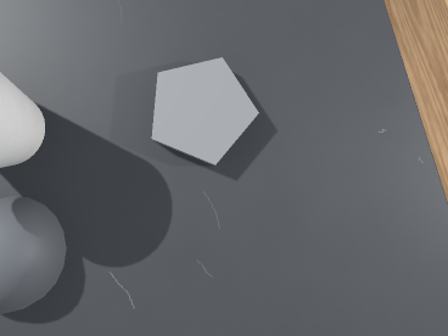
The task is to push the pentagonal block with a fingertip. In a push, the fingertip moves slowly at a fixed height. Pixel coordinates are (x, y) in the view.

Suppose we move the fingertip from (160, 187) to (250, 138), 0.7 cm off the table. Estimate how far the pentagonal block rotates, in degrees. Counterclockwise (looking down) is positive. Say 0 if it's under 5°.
38

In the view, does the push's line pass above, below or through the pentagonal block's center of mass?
Below it

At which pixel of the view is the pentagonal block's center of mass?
(200, 110)
